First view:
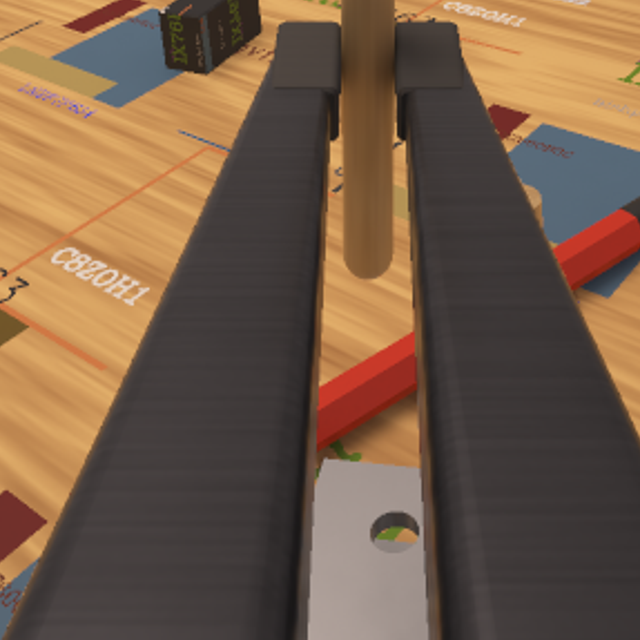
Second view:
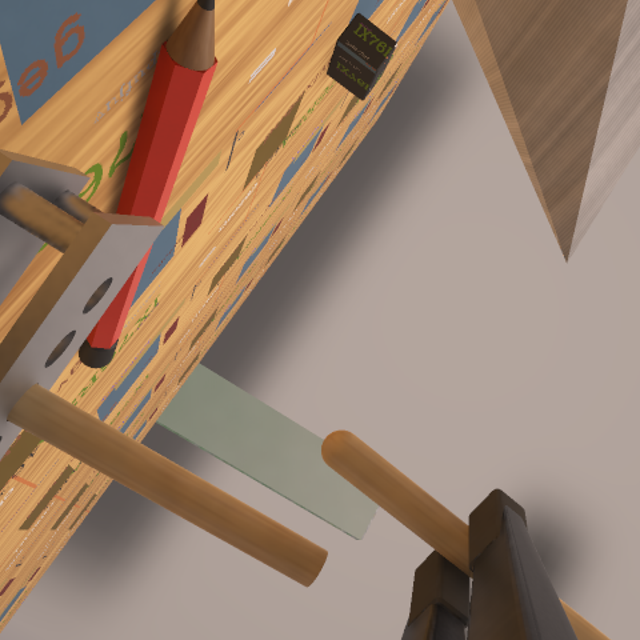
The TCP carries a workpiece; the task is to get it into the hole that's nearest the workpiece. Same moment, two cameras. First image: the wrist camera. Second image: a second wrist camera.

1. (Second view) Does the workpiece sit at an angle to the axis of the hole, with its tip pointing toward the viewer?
no

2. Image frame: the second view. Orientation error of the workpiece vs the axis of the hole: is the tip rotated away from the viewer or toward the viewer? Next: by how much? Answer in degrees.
away, 2°

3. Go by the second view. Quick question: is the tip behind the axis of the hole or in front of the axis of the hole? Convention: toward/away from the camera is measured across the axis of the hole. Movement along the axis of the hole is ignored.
in front
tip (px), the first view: (367, 273)
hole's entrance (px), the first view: (394, 531)
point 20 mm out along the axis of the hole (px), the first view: (382, 413)
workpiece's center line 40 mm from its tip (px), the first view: (367, 8)
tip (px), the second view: (326, 437)
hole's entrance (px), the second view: (97, 295)
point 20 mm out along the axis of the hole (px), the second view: (208, 363)
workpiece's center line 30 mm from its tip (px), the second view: (457, 542)
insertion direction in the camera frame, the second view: [-0.80, -0.56, -0.21]
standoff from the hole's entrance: 0.043 m
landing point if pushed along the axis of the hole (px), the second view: (96, 296)
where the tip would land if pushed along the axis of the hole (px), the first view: (394, 535)

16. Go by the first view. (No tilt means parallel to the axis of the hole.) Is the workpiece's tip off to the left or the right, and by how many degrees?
The left, 5°

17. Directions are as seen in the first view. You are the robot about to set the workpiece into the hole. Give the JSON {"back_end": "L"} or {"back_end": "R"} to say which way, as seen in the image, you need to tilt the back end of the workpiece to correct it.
{"back_end": "L"}
